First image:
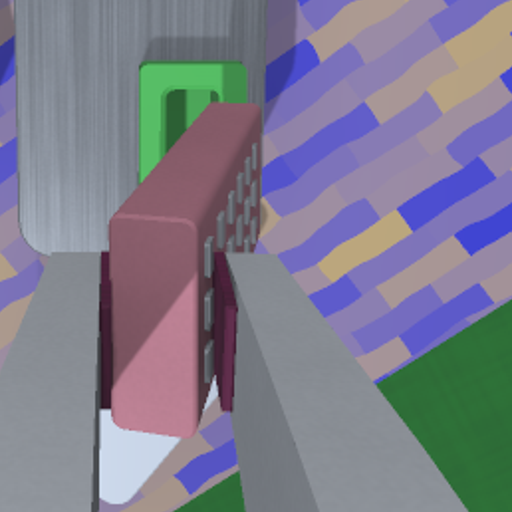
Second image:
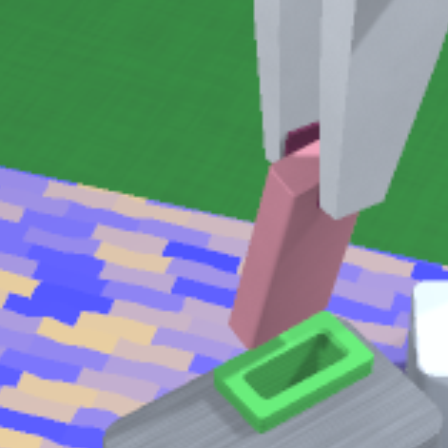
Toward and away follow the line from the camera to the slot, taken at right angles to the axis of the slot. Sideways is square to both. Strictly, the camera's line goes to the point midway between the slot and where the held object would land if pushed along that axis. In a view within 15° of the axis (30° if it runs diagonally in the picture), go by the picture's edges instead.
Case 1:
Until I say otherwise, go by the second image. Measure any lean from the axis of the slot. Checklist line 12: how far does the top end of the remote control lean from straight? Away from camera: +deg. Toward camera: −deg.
-13°

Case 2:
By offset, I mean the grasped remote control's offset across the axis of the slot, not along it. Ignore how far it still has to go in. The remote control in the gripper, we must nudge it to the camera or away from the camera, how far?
To the camera, 6.0 mm.

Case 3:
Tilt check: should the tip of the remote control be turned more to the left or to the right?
right

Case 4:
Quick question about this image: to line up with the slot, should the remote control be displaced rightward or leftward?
It should be displaced rightward.

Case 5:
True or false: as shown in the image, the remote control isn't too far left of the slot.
False

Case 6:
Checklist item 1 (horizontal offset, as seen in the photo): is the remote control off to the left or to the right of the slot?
Left
